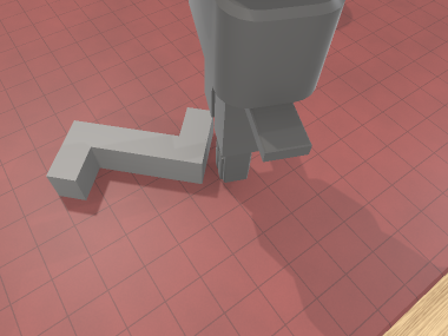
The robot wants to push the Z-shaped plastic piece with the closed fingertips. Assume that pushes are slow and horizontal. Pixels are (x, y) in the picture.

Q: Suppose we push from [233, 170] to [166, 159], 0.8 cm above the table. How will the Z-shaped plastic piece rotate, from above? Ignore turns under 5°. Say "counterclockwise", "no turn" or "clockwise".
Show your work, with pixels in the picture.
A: In the picture, it goes mostly left.
The center of mass is at [138, 152].
The push's line passes through the center of mass.
Pushing left, through the center of mass, slides it with almost no turn.
Answer: no turn
